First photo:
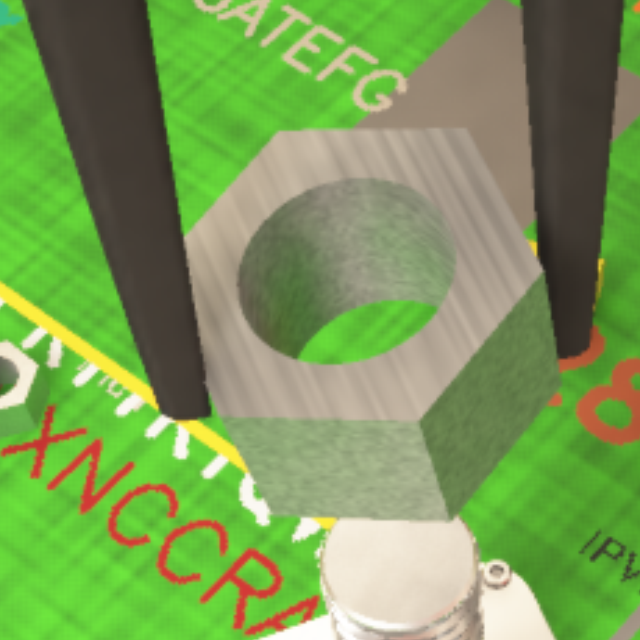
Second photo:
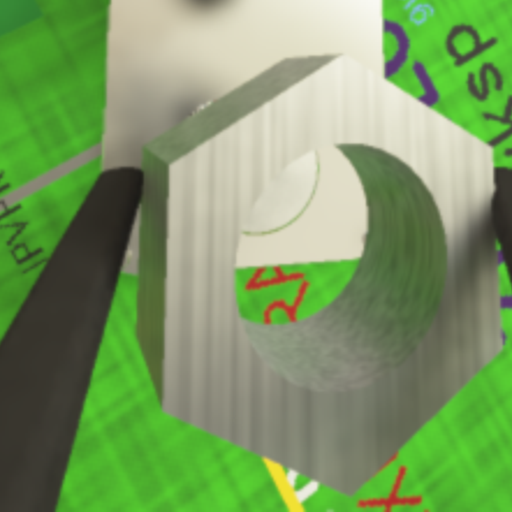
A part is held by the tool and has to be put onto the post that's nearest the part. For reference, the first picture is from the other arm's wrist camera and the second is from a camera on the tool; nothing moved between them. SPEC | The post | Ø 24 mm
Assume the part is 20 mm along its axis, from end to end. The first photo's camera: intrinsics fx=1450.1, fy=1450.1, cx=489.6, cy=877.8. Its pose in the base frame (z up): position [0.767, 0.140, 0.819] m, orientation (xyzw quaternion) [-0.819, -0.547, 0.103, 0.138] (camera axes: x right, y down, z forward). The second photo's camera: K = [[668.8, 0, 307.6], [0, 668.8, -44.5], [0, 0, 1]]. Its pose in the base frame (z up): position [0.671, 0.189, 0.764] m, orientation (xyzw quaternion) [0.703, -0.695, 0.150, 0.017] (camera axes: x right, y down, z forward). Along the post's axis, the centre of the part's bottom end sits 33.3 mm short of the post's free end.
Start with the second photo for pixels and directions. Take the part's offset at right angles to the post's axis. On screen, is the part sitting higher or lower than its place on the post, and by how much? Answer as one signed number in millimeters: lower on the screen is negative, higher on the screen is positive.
-3.2 mm
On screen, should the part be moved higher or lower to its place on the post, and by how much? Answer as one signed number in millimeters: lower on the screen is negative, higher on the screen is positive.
+3.2 mm
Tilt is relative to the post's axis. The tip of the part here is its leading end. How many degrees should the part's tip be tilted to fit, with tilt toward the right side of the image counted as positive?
7.6°
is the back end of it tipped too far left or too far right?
right
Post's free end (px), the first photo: (398, 557)
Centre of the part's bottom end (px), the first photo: (384, 383)
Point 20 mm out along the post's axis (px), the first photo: (386, 473)
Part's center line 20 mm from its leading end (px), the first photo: (346, 271)
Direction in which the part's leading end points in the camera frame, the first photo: [0.14, 0.30, 0.94]
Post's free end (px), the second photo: (259, 169)
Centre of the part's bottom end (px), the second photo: (284, 224)
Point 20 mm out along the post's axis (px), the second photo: (281, 185)
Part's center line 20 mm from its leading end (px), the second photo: (346, 262)
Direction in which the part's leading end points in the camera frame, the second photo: [-0.36, 0.17, 0.92]
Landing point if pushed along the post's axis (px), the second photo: (247, 188)
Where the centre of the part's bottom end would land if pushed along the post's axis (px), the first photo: (404, 534)
